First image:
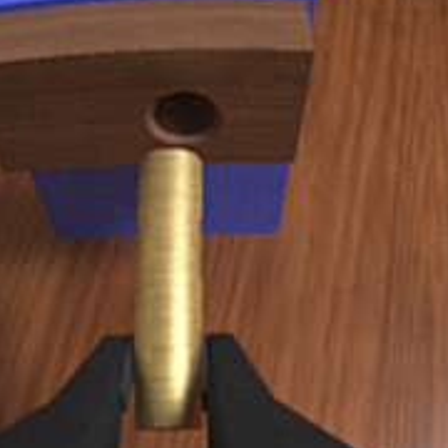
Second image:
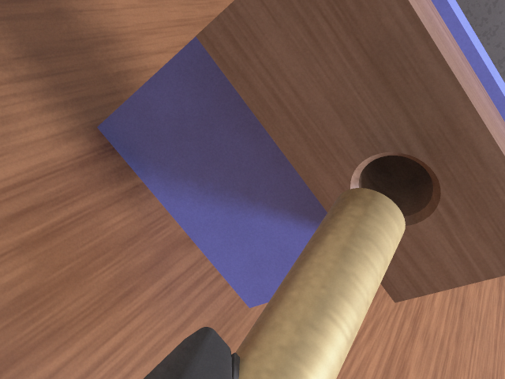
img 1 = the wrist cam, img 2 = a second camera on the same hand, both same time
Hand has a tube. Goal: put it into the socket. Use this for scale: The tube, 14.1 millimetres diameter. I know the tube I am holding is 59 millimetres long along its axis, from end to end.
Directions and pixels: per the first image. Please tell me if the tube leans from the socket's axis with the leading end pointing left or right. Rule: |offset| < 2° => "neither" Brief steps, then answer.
Leading end at (170, 164)
50 mm back along its center line: (168, 383)
If it were straight, that would be at (163, 372)
The difference has a component of 4.0 px right
At about 5.07 px/mm, that's 4.0 / 5.07 = 0.8 mm
Its rear end leans asin(0.8 / 50) = 1° that way, so its leading end points left
Answer: neither
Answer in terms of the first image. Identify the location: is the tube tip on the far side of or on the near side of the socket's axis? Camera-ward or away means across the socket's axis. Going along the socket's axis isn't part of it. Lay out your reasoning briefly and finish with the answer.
The first image: leading end at (170, 164), socket at (184, 119)
The second image: leading end at (368, 217), socket at (393, 190)
Let g be the gap along the axis, d the offset away from the first image's camera, and s the offset to the right in the first image
s ≈ -2.6 mm
In the first image it looks 10.5 mm out along the axis: 0.71 g + 0.7 d + 0.01 s = 10.5
In the second image it looks -3.3 mm across the axis (right is positive): -0.79 d + 0.61 s = -3.3
Solving: g = 12.7 mm, d = 2.2 mm
Answer: Far side
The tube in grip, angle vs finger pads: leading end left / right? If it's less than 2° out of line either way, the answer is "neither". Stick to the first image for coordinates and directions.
neither
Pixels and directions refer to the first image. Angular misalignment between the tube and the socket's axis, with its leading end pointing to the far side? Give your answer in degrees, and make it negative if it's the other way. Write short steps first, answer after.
If it were straight, the tube would be seen about 50° from end-on
It's seen about 61° from end-on
Its rear end leans 61 - 50 = 11° to the far side, so its leading end points to the near side
Answer: -11
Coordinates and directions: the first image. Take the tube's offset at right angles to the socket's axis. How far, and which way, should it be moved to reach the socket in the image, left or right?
2.6 mm right
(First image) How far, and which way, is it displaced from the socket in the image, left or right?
2.6 mm left
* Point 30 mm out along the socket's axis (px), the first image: (180, 221)
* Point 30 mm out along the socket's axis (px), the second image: (368, 286)
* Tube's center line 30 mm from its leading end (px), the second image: (300, 339)
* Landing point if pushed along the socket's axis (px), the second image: (379, 184)
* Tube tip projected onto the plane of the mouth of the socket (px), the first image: (173, 125)
